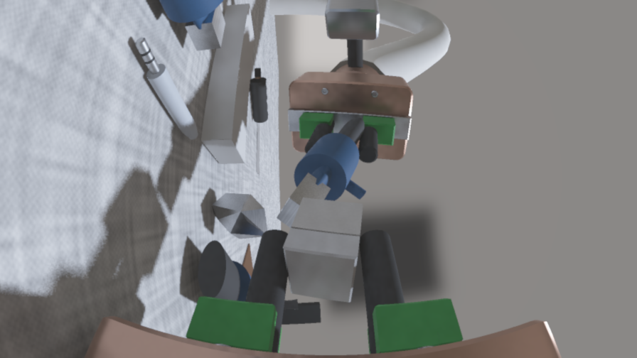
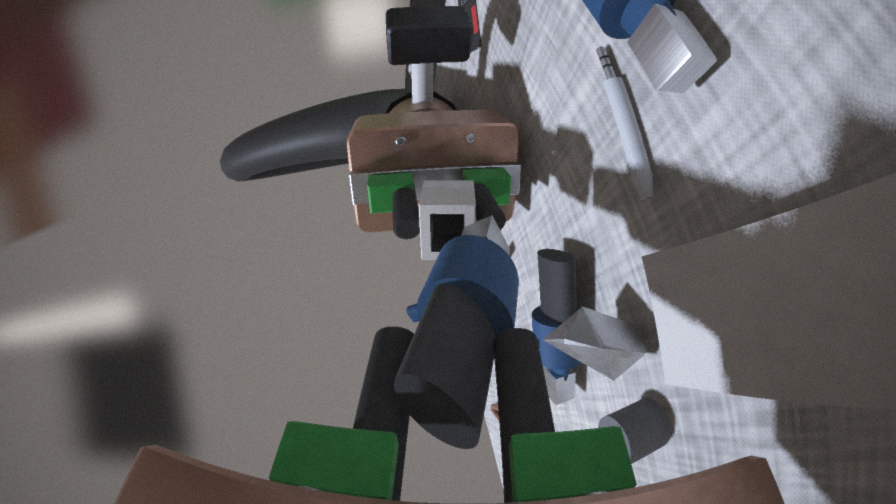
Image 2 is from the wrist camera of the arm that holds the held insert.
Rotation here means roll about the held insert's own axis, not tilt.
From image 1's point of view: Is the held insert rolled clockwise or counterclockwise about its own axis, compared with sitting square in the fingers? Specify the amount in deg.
clockwise, 29.8°
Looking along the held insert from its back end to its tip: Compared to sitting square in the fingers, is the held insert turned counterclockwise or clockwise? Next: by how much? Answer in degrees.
counterclockwise, 29.8°
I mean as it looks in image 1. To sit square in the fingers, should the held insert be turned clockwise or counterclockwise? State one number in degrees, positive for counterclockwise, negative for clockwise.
+29.8
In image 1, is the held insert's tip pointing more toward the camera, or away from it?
toward
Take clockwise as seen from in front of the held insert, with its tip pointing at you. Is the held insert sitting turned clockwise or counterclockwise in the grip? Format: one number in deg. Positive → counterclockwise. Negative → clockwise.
-29.8
